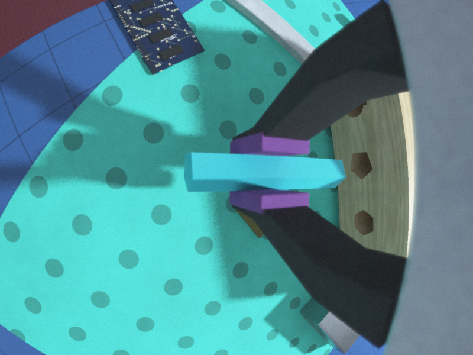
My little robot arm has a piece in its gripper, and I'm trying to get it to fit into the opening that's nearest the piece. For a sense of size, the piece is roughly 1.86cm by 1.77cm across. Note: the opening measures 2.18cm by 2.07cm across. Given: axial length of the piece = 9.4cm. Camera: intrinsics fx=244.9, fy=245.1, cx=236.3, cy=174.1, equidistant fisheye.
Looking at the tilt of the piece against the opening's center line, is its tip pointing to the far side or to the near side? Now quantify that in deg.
0°
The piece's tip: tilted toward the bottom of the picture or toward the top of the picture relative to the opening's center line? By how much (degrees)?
down, 9°
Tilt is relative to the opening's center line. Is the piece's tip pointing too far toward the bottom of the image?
Yes
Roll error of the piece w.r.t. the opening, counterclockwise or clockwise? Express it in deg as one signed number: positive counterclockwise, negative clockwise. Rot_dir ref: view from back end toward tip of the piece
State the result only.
0
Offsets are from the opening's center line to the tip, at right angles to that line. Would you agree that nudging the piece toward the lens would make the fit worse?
Yes
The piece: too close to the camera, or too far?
Too close
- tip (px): (335, 172)
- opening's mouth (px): (360, 164)
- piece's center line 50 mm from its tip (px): (270, 171)
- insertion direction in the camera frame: [0.89, -0.15, 0.43]
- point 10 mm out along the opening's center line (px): (353, 166)
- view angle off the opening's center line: 35°
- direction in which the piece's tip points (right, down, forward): [0.91, 0.00, 0.41]
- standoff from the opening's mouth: 36.2 mm
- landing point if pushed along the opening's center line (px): (365, 165)
